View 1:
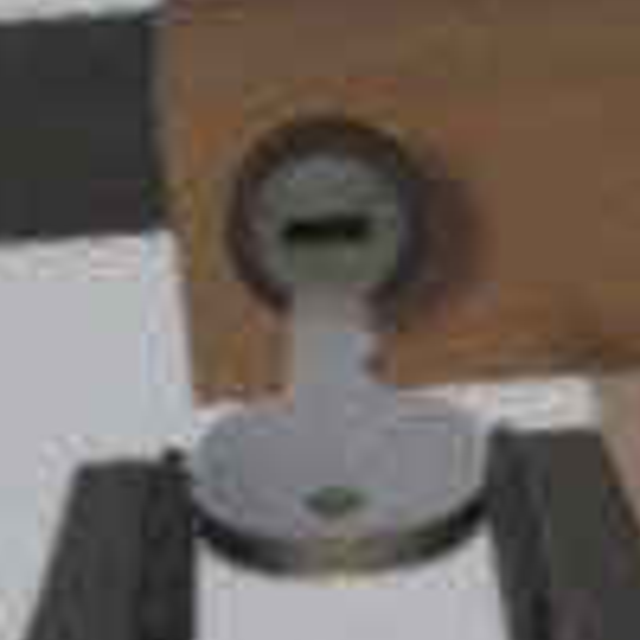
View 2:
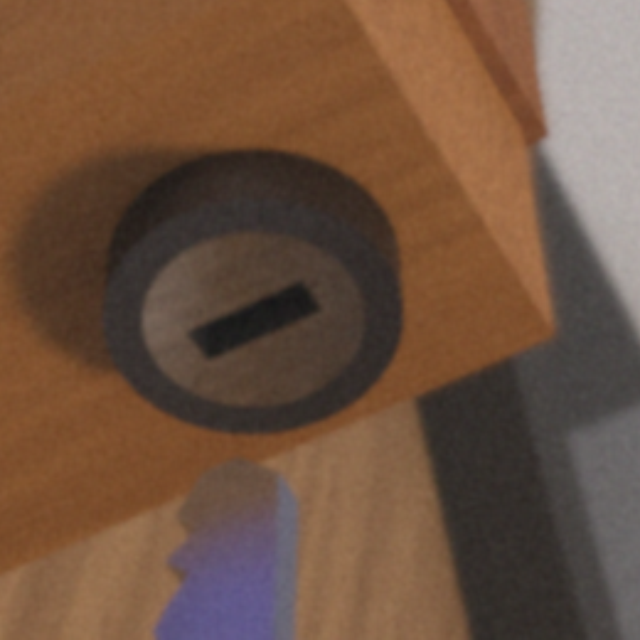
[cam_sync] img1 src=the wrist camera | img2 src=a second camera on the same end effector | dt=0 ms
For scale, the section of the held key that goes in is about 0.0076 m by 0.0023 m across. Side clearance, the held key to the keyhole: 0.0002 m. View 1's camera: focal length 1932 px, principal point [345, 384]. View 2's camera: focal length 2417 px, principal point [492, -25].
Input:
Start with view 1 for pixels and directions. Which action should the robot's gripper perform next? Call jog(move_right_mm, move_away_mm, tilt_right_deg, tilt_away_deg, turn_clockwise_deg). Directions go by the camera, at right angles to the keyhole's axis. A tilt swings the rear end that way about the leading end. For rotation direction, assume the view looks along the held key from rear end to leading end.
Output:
jog(-1.1, -0.9, 1, -6, -1)
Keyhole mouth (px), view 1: [326, 230]
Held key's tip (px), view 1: [340, 292]
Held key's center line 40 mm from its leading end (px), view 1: [339, 552]
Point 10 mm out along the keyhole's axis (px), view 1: [327, 265]
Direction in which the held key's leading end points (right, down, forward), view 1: [0.00, -0.46, 0.89]
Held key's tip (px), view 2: [229, 479]
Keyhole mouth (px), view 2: [254, 320]
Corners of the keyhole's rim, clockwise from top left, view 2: [185, 331], [301, 279], [322, 310], [207, 361]
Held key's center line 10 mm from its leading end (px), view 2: [221, 597]
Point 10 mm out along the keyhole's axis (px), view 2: [253, 430]
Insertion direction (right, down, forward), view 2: [-0.08, -0.51, 0.85]
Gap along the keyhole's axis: 14.4 mm
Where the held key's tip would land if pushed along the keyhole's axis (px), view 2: [232, 316]
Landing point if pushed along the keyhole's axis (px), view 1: [339, 239]
